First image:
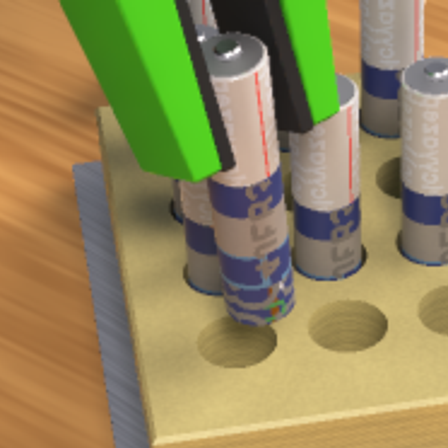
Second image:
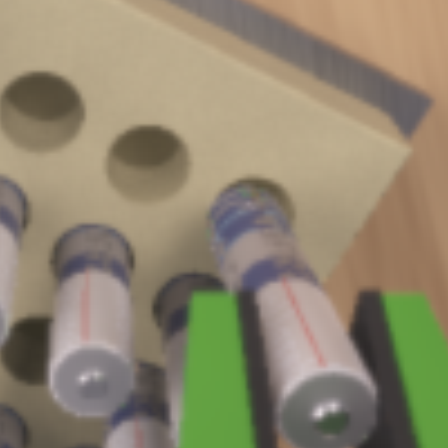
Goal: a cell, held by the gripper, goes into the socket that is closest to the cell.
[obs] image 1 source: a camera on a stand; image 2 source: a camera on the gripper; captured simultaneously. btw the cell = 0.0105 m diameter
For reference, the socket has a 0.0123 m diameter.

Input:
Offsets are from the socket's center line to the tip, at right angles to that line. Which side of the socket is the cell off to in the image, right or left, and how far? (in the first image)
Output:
Right, 3.9 mm

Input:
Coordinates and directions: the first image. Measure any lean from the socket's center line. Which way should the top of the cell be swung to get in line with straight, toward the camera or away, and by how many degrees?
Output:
Away from the camera, 2°

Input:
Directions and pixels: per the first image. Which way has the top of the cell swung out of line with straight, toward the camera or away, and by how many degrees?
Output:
Toward the camera, 2°

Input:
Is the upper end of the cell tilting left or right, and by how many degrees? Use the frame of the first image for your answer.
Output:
Left, 3 degrees

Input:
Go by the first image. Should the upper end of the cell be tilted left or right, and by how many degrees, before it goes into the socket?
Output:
Right, 3 degrees

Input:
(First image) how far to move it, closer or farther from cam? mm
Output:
farther, 1.3 mm
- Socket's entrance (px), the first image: (237, 341)
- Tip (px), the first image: (260, 303)
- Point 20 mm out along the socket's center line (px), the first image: (229, 235)
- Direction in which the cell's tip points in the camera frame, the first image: [0.10, 0.65, 0.76]
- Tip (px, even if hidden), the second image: (243, 220)
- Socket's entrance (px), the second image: (252, 216)
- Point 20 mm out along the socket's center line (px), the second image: (274, 284)
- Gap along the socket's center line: 8.2 mm
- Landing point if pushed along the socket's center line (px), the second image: (235, 195)
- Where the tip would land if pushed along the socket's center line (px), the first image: (263, 345)
